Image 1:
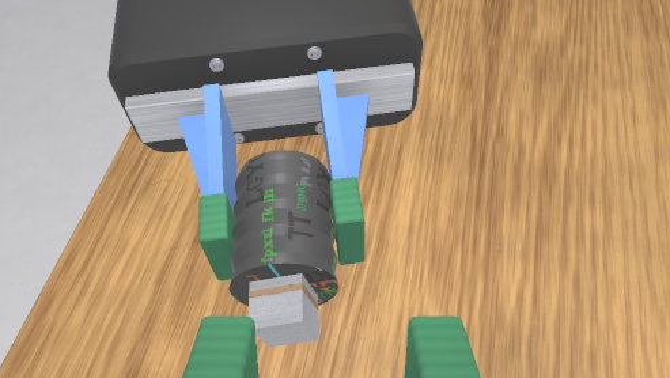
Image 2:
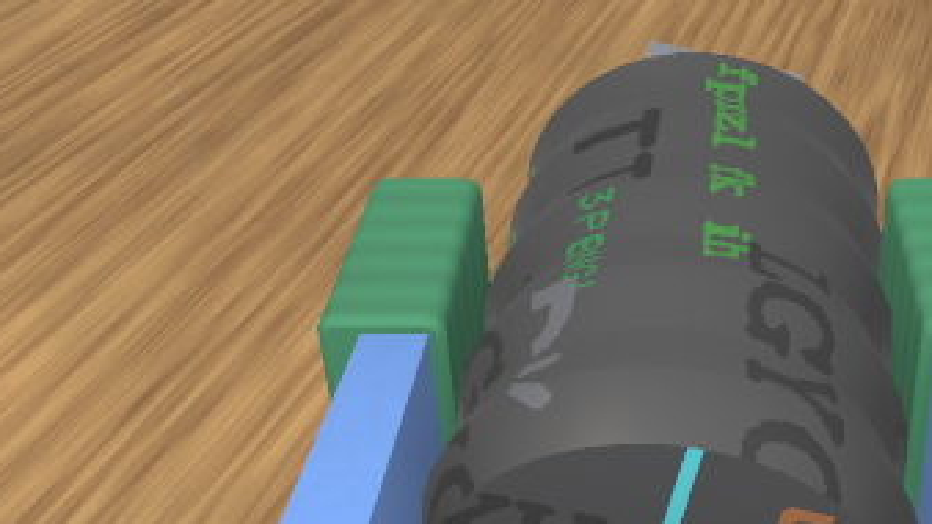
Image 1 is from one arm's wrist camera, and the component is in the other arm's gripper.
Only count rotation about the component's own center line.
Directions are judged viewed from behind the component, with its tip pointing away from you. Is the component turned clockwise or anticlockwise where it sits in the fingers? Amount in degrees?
clockwise, 13 degrees
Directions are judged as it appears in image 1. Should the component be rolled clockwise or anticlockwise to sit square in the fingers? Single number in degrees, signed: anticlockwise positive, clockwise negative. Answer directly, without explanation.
-13
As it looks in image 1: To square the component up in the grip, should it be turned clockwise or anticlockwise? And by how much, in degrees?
clockwise, 13 degrees
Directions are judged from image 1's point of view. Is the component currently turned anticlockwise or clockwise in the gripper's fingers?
anticlockwise
